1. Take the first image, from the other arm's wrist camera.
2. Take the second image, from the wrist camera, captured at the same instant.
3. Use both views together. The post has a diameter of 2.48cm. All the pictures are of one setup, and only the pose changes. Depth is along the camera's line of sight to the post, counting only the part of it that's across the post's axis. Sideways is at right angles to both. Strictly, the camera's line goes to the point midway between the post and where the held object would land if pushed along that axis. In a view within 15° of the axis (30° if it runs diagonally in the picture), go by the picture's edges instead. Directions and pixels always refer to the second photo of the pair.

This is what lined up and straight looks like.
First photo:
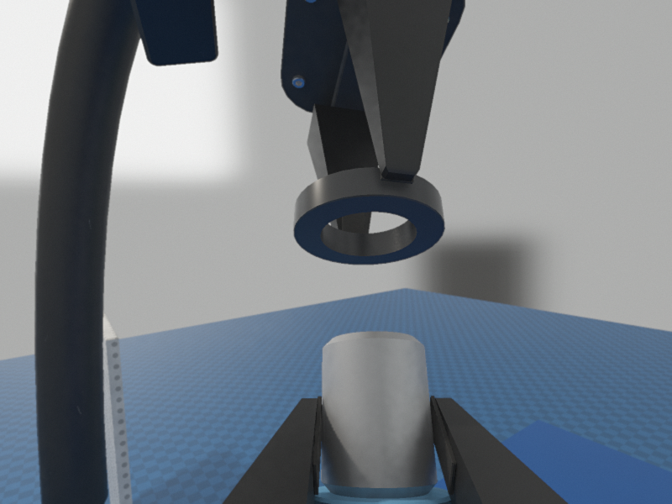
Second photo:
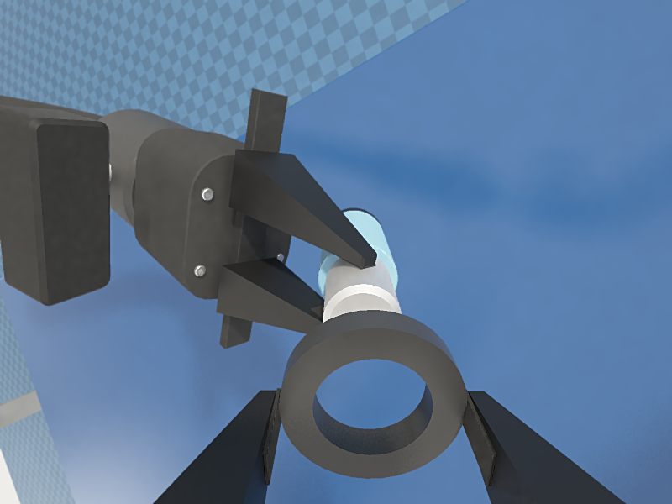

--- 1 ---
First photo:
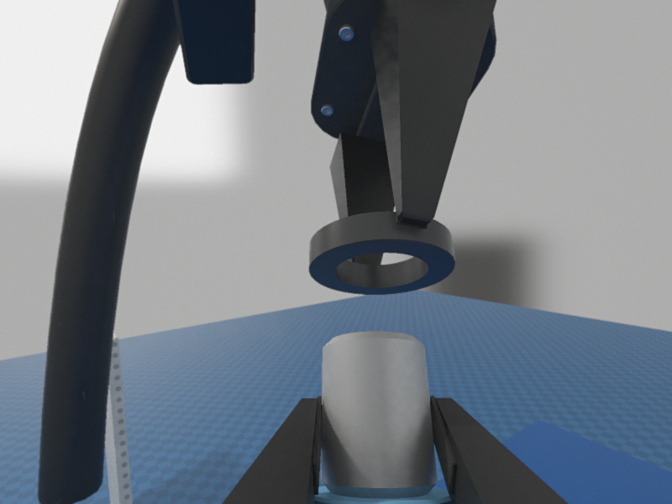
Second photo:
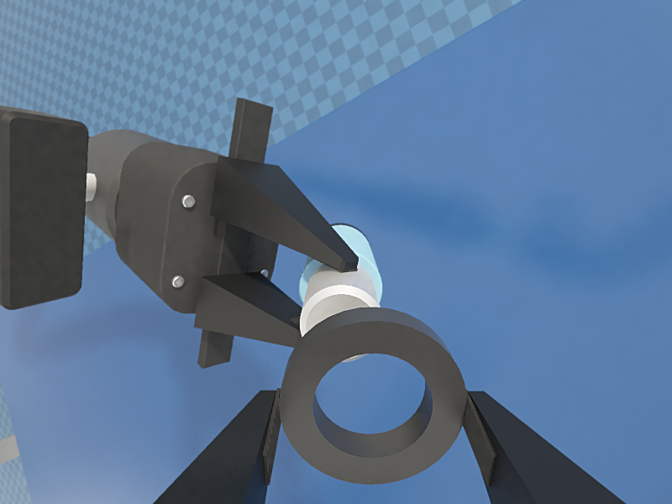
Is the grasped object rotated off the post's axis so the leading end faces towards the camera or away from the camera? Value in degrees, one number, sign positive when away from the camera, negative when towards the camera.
0

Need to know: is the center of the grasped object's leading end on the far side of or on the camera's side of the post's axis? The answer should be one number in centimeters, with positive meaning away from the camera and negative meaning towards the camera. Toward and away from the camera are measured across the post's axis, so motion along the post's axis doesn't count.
+0.6

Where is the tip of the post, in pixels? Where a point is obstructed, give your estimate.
(341, 327)

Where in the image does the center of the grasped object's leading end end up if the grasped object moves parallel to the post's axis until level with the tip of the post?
(364, 344)

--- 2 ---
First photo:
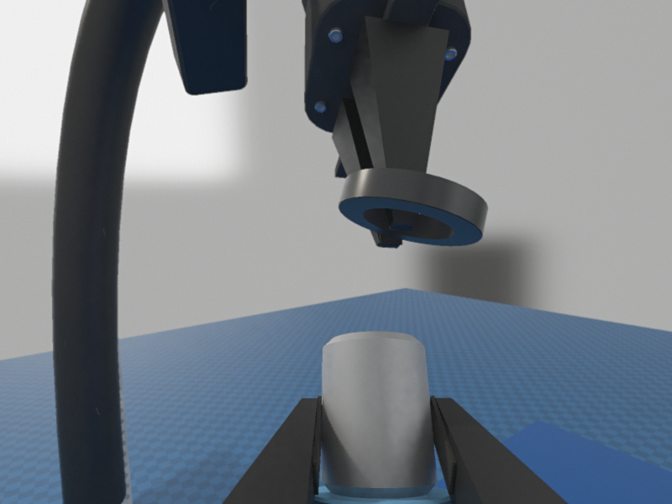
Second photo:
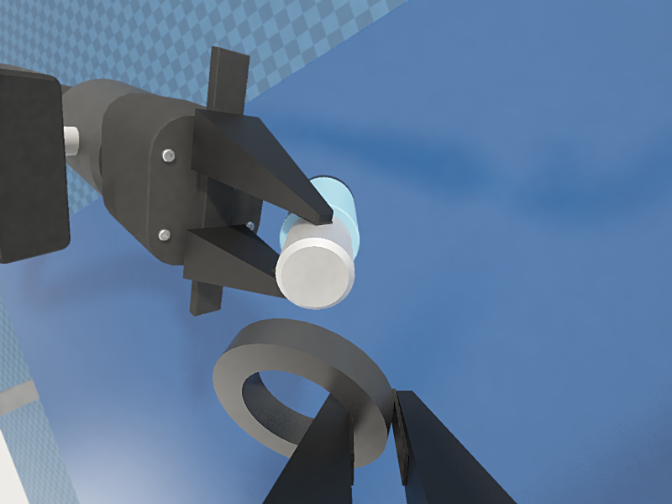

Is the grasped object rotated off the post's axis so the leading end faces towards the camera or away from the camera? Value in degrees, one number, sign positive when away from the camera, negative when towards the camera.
-14

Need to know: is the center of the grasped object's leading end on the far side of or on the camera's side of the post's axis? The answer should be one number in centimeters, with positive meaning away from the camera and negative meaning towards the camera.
+1.2

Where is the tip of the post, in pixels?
(314, 277)

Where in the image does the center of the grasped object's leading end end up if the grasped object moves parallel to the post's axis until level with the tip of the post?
(316, 311)

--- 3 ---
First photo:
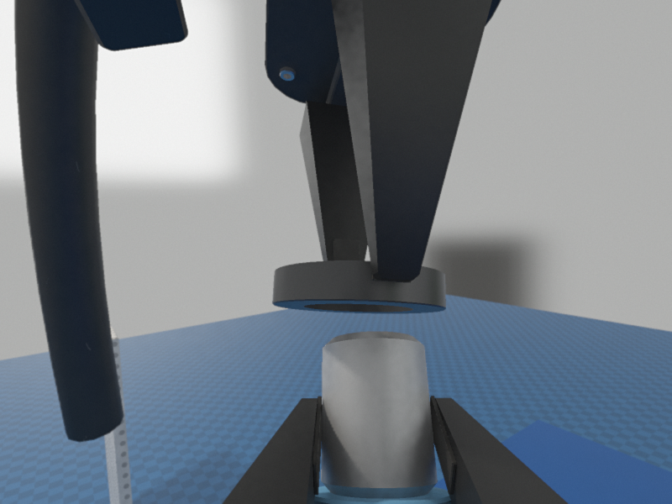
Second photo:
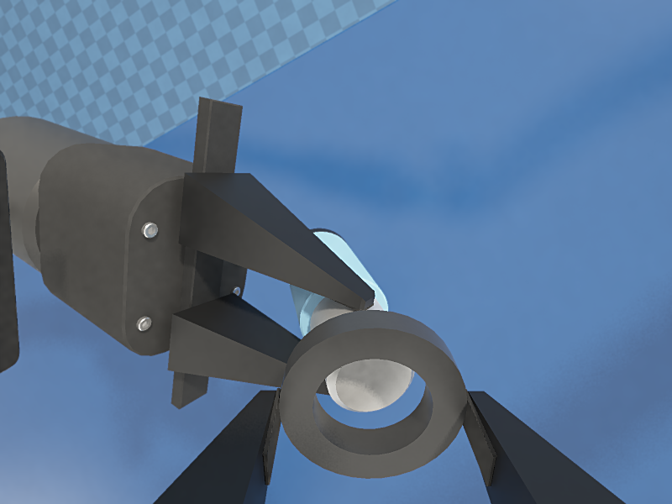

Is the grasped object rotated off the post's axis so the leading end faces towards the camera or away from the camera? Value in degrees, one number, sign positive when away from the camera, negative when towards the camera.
+5

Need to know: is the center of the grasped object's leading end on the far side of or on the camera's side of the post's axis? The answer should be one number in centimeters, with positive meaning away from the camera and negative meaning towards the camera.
-0.5

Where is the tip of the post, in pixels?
(374, 379)

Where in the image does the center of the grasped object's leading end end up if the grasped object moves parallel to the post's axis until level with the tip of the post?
(361, 367)

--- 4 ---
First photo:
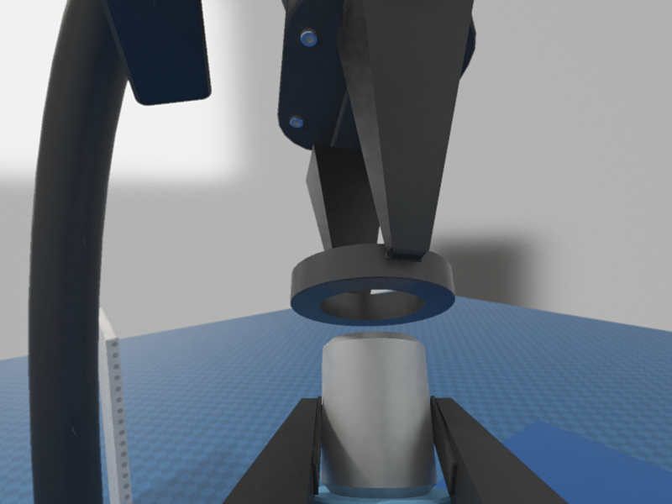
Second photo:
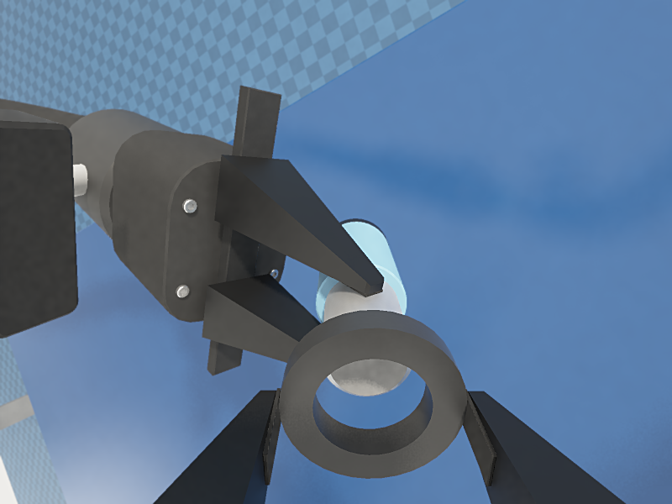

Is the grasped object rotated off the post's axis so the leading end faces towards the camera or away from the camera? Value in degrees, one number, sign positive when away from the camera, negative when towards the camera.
0

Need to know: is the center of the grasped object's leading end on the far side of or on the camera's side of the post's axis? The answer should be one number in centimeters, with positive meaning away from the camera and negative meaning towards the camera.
0.0

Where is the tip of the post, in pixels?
(368, 363)

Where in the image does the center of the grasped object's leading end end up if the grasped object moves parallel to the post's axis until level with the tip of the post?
(367, 363)
